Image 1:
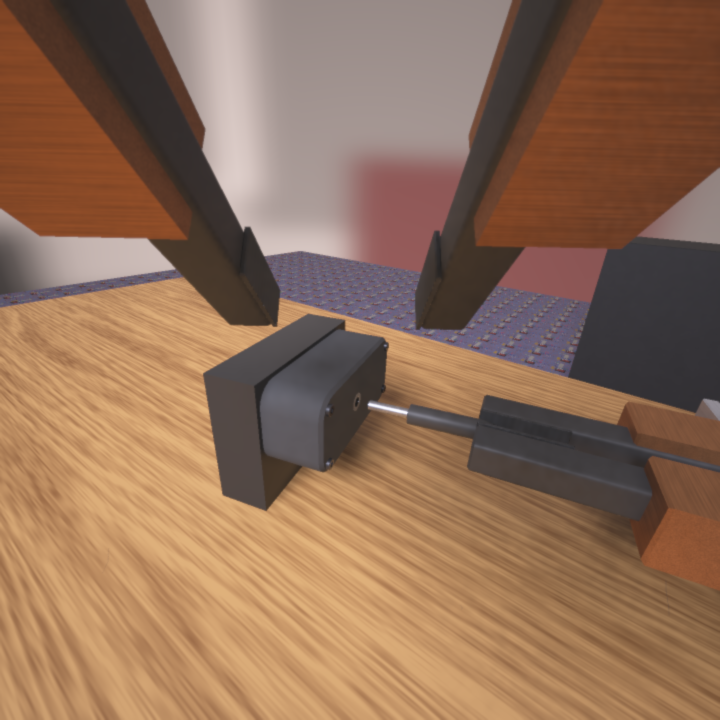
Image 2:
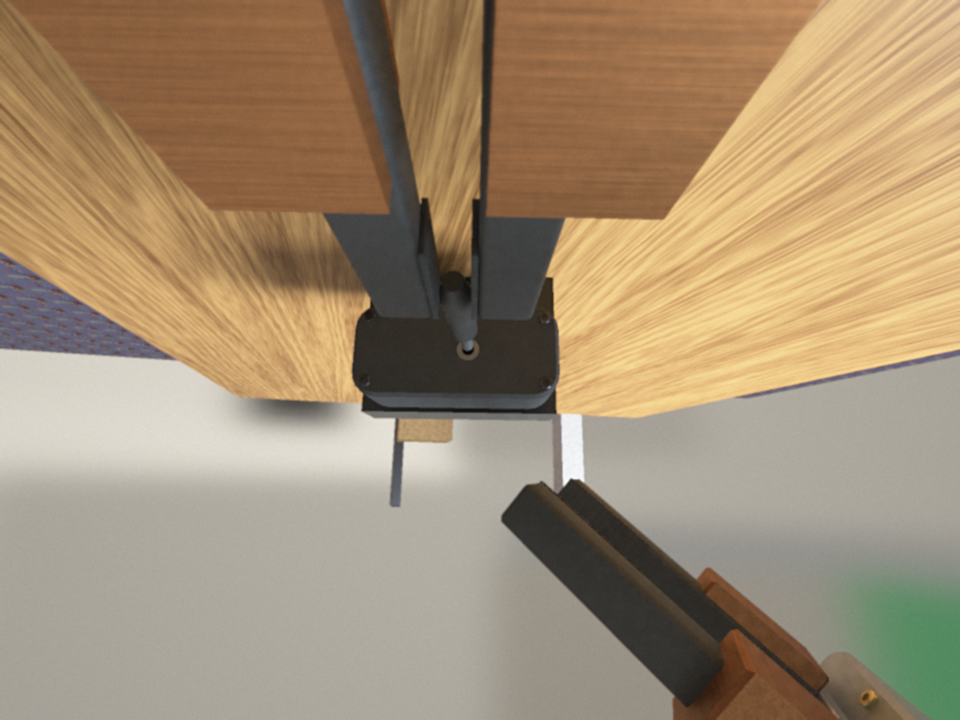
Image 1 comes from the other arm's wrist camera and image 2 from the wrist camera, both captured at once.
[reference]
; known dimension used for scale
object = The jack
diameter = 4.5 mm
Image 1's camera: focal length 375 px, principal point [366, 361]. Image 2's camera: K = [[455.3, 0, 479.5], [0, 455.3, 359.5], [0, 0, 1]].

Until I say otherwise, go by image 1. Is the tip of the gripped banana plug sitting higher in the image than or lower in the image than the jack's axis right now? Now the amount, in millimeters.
0 mm

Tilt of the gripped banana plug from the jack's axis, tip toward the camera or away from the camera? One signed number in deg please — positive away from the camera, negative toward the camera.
-0.9

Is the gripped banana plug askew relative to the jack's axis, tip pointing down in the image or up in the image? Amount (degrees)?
Down, 0.6°
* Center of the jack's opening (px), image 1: [356, 401]
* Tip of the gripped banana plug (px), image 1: [368, 404]
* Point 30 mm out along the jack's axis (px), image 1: [425, 418]
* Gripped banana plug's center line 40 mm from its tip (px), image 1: [463, 426]
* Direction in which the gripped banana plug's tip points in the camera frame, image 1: [-0.94, -0.18, 0.29]
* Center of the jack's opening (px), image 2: [468, 349]
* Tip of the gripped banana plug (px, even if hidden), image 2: [467, 345]
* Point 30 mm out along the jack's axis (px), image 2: [463, 322]
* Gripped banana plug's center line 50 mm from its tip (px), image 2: [454, 288]
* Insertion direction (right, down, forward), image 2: [0.02, 0.25, 0.97]
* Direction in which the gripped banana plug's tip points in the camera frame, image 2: [0.04, 0.25, 0.97]
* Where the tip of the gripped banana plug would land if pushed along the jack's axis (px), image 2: [468, 349]
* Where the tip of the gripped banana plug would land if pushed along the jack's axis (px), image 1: [356, 401]
